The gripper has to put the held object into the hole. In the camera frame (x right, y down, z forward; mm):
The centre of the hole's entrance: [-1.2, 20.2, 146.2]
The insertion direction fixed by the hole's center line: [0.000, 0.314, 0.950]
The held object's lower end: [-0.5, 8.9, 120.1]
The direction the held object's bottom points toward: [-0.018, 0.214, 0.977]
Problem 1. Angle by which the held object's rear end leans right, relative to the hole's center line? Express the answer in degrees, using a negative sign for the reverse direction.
1.0

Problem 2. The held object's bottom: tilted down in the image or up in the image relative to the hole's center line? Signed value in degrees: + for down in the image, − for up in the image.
-5.9

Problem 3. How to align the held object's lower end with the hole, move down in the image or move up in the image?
down

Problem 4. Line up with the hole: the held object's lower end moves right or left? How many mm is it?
left, 1 mm
